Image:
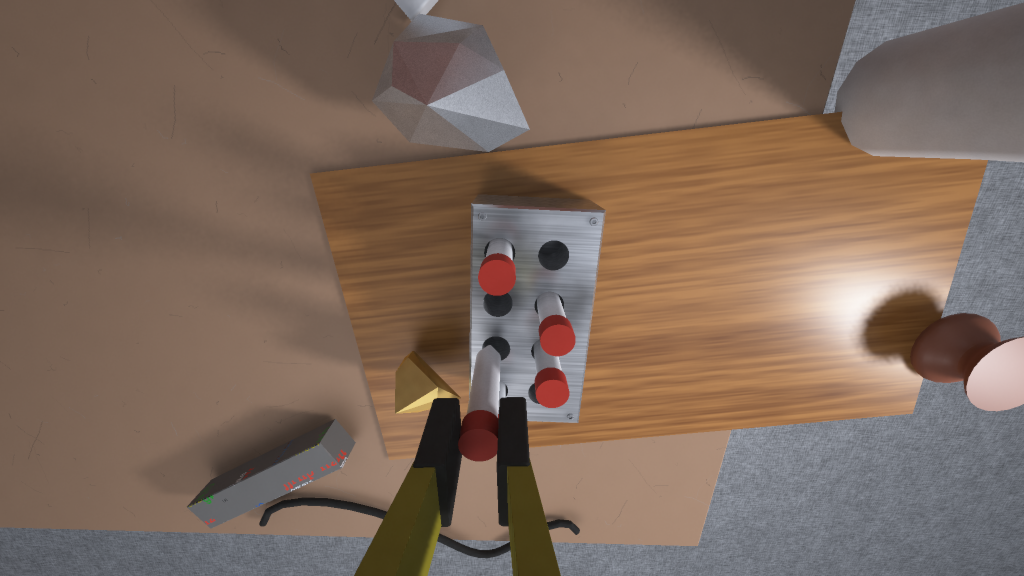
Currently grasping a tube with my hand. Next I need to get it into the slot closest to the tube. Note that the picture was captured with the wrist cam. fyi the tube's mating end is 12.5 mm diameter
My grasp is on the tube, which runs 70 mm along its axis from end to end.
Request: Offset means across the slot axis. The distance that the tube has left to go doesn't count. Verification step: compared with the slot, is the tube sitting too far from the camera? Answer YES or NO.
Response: NO
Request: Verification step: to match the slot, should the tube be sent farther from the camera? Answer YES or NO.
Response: YES
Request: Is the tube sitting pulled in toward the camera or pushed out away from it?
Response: Pulled in toward the camera, 2.3 mm.
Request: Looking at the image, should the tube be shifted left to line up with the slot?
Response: No
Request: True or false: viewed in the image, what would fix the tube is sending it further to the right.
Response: True
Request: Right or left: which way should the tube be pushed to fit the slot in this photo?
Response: It should be pushed to the right.
